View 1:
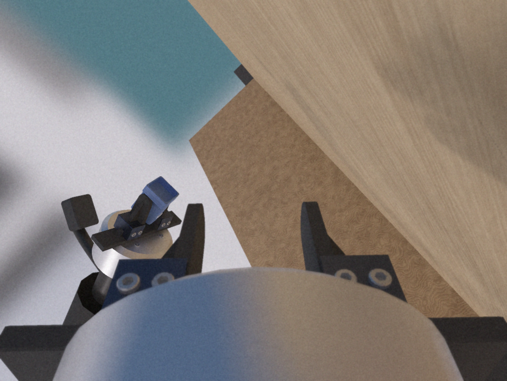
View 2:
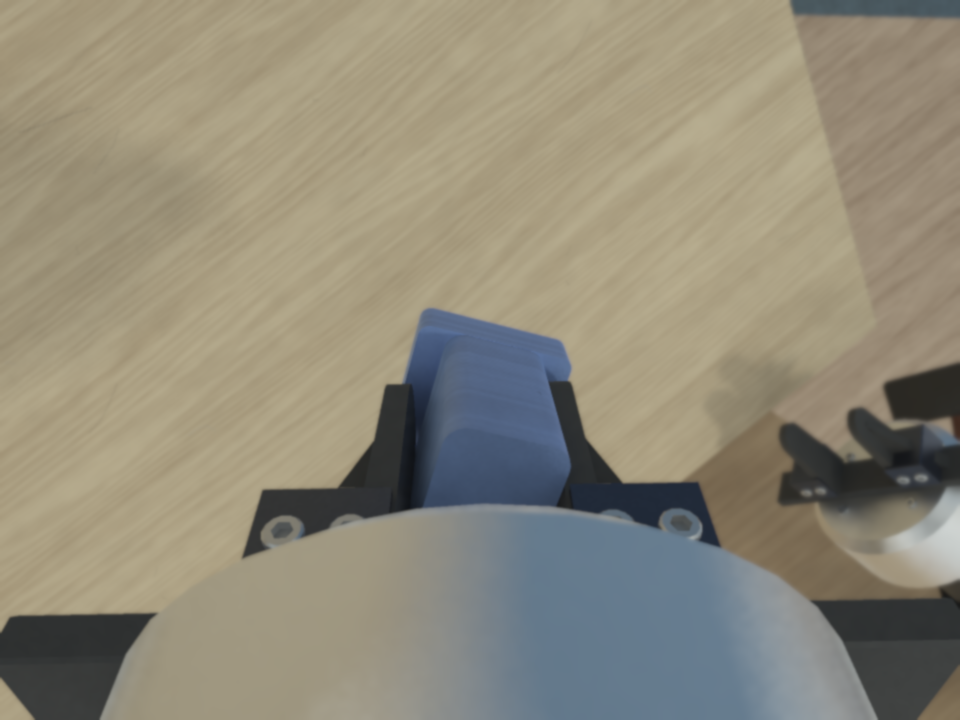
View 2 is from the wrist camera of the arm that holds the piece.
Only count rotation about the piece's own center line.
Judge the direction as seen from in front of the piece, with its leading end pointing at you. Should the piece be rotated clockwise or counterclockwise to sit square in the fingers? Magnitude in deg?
Clockwise, 17 deg
